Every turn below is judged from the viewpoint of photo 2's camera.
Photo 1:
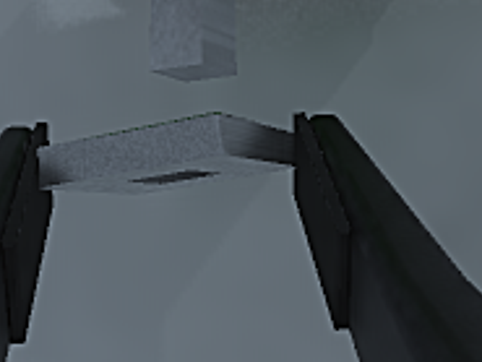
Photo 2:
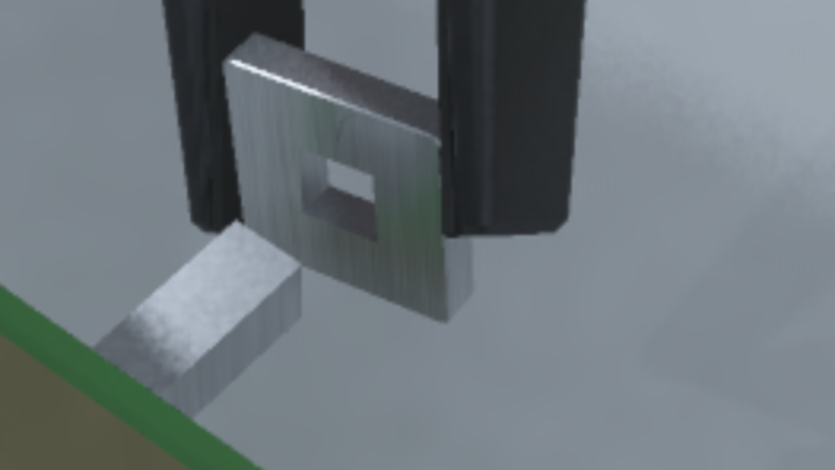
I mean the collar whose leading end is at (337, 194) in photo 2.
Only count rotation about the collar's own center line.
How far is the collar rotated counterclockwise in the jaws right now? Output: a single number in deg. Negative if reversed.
-27.2

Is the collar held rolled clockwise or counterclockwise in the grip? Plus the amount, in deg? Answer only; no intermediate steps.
27.2 degrees clockwise

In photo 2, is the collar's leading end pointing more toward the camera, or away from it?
toward
